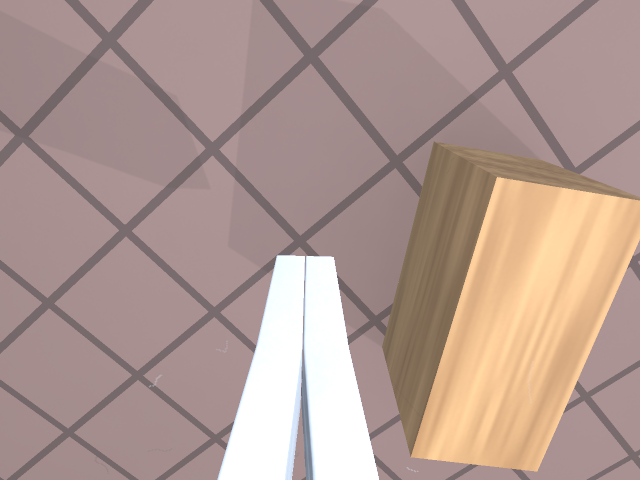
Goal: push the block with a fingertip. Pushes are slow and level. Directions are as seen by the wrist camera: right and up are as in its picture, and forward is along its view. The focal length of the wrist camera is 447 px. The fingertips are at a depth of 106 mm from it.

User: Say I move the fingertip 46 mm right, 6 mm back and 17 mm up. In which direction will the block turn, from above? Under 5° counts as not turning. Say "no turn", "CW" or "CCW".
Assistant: CW

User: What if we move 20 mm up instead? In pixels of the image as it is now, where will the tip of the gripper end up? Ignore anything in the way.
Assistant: [304, 204]

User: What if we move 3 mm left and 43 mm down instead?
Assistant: [290, 470]
